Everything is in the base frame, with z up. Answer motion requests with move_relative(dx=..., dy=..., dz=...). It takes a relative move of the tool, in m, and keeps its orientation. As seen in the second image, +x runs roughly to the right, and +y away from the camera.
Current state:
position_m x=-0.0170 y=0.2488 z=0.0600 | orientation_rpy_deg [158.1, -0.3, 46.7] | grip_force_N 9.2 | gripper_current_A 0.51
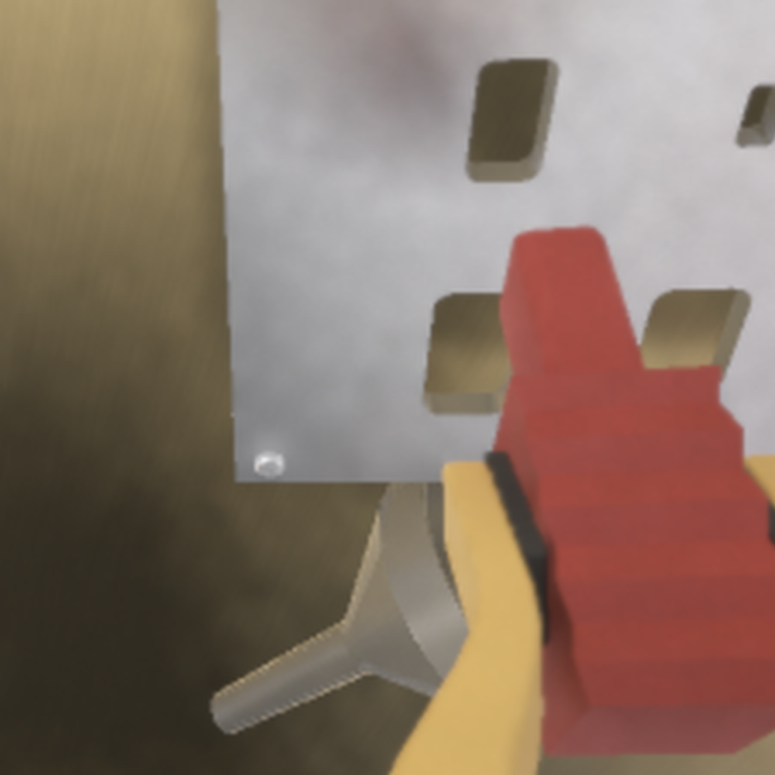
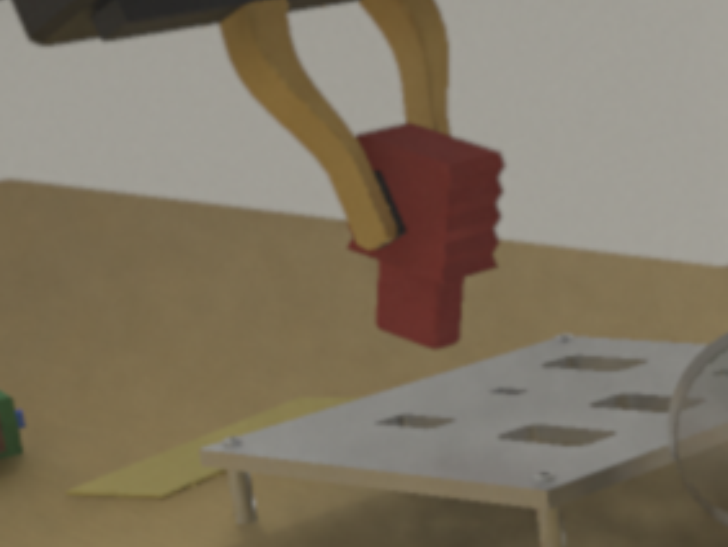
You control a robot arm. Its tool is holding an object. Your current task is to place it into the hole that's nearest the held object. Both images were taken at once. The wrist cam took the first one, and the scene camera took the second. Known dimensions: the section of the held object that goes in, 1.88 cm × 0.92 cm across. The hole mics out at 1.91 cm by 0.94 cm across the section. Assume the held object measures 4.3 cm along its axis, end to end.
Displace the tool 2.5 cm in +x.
move_relative(dx=0.0250, dy=0.0000, dz=0.0000)
